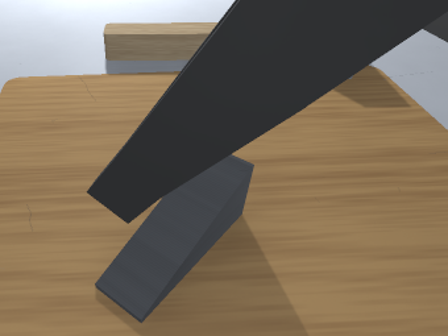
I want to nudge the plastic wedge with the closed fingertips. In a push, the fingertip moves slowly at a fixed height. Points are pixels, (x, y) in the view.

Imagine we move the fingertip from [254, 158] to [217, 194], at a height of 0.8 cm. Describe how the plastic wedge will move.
It slides along with almost no turn.
